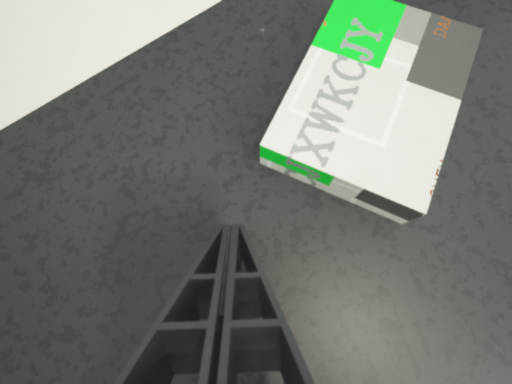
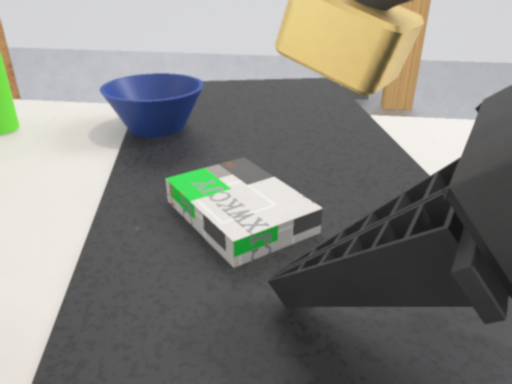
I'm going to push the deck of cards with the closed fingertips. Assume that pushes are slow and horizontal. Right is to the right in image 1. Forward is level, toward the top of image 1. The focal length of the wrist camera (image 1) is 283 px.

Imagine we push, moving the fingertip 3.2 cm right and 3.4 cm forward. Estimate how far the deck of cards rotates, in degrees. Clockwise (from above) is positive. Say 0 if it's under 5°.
0
